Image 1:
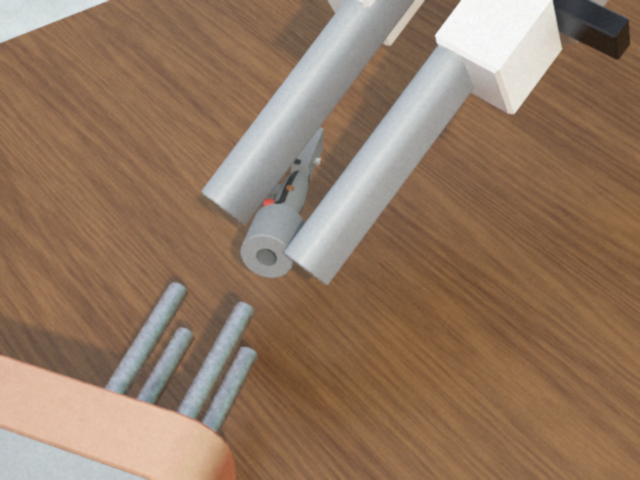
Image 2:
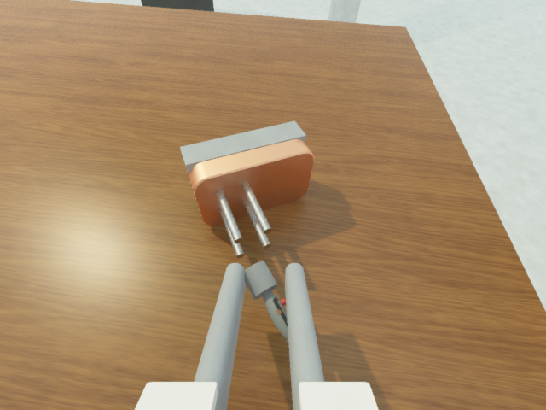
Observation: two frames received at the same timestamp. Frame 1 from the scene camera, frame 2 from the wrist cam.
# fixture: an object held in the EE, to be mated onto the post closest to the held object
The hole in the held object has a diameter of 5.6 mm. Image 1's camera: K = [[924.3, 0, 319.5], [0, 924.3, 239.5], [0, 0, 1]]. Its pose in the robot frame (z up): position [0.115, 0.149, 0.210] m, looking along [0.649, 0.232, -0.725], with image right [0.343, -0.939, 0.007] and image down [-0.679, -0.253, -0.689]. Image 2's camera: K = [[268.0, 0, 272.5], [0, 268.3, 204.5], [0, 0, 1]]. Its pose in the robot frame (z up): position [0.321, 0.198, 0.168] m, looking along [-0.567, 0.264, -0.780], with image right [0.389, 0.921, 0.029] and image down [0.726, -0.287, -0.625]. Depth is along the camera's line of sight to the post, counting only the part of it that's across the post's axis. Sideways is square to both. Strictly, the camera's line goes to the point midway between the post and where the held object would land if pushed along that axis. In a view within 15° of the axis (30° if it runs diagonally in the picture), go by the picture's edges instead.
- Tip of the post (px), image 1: (244, 309)
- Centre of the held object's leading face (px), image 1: (266, 257)
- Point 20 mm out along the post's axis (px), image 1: (275, 252)
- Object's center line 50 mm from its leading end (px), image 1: (308, 155)
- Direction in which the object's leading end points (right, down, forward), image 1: [-0.20, 0.59, -0.78]
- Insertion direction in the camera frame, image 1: [-0.34, 0.68, -0.65]
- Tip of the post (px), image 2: (238, 241)
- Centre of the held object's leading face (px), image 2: (253, 268)
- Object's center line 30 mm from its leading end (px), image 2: (282, 321)
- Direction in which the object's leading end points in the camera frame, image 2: [-0.50, -0.77, 0.40]
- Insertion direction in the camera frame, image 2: [-0.39, -0.73, 0.57]
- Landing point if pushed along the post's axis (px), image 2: (242, 240)
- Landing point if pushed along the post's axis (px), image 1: (237, 309)
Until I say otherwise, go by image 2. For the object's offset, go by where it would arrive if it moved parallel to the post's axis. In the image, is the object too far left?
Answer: No
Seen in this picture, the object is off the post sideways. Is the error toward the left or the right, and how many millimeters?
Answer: Toward the right, 1.8 mm
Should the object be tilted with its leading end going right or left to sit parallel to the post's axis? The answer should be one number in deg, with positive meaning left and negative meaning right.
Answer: -7
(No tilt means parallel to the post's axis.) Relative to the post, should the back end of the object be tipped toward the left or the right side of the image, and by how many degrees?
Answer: Toward the left side, 7 degrees
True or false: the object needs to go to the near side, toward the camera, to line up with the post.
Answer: True
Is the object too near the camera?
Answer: No
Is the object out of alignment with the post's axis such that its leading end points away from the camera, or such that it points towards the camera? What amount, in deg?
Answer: Towards, 10°
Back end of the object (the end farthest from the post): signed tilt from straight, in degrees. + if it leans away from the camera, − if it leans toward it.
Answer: 10°
